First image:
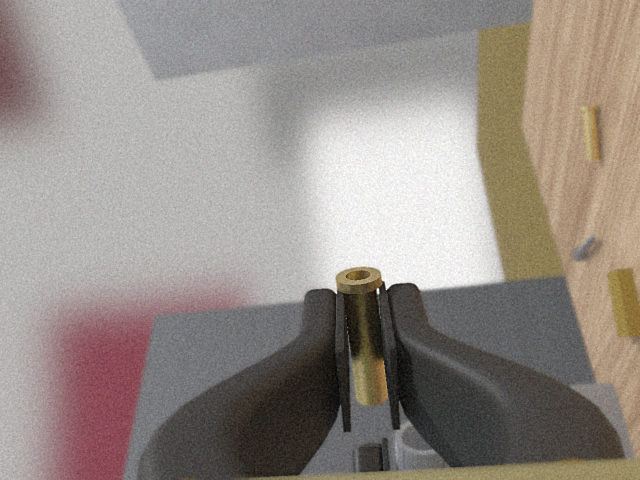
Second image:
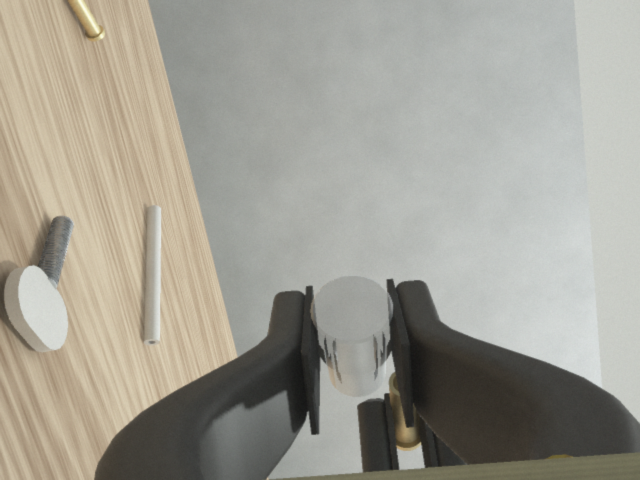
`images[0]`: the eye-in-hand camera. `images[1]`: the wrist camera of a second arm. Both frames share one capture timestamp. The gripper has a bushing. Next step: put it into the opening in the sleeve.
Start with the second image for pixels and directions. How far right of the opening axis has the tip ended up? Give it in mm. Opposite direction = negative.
10
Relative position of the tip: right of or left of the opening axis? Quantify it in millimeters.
10 mm right
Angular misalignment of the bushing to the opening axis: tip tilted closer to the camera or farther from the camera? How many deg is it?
0°
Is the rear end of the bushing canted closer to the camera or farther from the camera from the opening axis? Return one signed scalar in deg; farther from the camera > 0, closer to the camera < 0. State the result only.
0
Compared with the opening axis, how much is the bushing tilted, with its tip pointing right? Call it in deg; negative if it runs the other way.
-2
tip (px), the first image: [372, 396]
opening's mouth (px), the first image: [422, 436]
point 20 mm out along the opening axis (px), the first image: [419, 355]
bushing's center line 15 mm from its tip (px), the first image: [365, 334]
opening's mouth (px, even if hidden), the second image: [357, 370]
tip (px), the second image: [403, 382]
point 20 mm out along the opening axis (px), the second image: [360, 411]
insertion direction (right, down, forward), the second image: [-0.09, -0.65, -0.75]
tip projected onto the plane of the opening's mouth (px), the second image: [404, 360]
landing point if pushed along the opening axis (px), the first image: [375, 434]
